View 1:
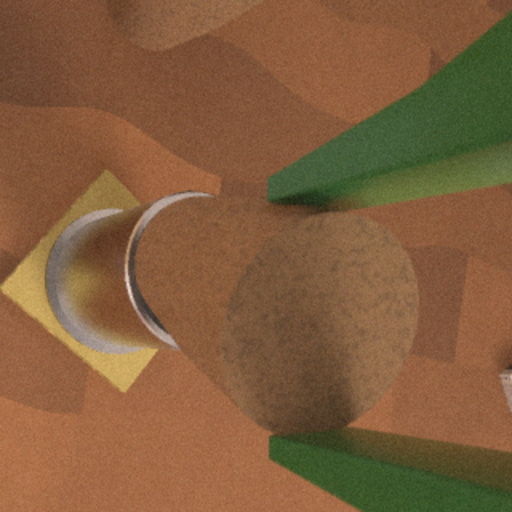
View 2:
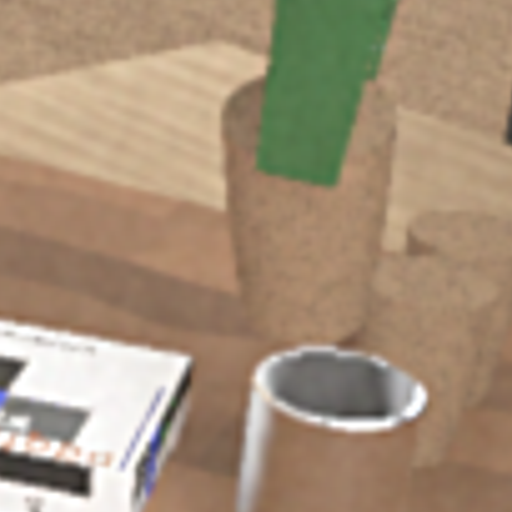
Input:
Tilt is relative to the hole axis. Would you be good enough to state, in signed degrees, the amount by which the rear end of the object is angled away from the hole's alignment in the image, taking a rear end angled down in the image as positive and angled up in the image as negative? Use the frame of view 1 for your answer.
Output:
+15°
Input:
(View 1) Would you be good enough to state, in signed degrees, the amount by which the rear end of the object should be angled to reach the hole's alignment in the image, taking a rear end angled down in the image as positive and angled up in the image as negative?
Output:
-15°
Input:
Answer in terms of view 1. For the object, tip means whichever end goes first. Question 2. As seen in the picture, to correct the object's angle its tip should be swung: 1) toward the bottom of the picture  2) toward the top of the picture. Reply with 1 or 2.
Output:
1
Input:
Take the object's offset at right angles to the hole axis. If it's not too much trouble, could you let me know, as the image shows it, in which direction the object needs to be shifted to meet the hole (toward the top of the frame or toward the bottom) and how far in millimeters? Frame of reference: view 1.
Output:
Toward the bottom of the frame, 1.8 mm
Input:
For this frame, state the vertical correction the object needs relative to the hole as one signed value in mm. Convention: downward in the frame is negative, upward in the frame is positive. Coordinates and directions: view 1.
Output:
-1.8 mm
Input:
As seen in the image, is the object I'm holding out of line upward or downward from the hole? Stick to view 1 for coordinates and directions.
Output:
upward
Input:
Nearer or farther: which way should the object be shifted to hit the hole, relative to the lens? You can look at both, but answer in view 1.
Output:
Farther
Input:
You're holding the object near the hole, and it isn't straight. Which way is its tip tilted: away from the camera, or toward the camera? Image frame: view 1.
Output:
away
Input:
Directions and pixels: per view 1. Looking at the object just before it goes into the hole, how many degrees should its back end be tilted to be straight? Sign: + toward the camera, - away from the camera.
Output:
-7°
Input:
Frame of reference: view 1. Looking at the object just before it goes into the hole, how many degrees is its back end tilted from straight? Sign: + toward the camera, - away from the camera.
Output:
+7°
